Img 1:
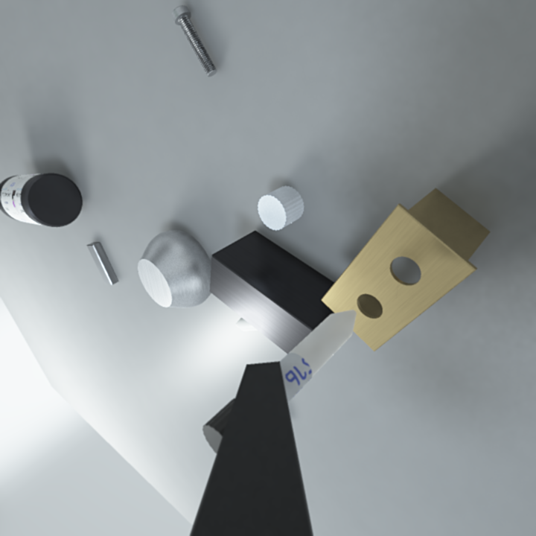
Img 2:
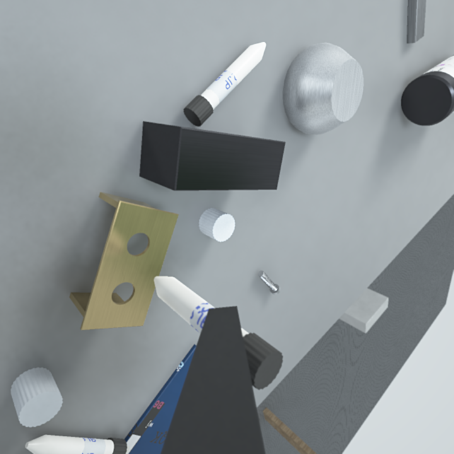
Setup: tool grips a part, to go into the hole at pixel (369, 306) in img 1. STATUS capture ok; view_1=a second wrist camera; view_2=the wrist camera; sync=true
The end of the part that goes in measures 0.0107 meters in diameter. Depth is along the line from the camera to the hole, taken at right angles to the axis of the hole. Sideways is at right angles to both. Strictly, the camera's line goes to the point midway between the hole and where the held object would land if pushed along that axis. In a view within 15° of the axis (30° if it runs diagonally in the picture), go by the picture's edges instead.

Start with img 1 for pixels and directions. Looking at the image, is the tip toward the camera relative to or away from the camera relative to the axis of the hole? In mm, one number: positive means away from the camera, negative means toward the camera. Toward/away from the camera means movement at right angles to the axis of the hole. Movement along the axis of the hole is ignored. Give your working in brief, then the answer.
Img 1: tip at (353, 312), hole at (369, 306)
Img 2: tip at (156, 279), hole at (138, 244)
Let g be the gap along the axis, d the offset away from img 1's camera, and s the offset to the right in img 1
s ≈ -2.7 mm
In img 1 it looks 5.9 mm out along the axis: 0.7 g + 0.72 d + 0.01 s = 5.9
In img 2 it looks 16.0 mm out along the axis: 0.56 g - 0.34 d - 0.75 s = 16.0
Solving: g = 18.8 mm, d = -10.1 mm
=> -10.1
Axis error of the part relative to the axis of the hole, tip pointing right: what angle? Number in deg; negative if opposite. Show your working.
Tip at (353, 312)
50 mm back along its center line: (268, 396)
If it were straight, that would be at (268, 396)
The difference has a component of 0.0 px right
At about 3.4 px/mm, that's 0.0 / 3.4 = 0.0 mm
Its tail end leans asin(0.0 / 50) = 0° that way
=> 0
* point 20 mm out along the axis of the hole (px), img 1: (344, 331)
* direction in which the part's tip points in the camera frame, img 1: [0.65, -0.44, 0.62]
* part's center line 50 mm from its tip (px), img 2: (226, 336)
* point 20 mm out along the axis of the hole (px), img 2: (159, 259)
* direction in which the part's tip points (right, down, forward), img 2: [-0.65, -0.30, 0.70]
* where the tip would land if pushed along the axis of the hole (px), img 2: (137, 263)
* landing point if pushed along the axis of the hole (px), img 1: (376, 289)
